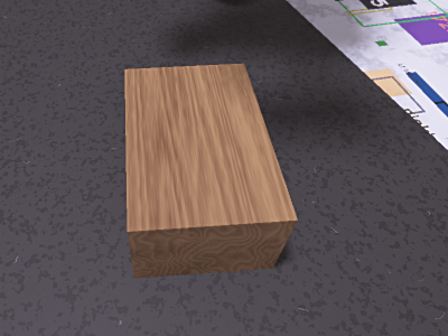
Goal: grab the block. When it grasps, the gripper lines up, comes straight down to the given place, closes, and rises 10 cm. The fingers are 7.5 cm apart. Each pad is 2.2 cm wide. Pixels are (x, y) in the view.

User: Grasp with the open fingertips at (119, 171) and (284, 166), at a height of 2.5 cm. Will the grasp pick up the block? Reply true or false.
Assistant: true
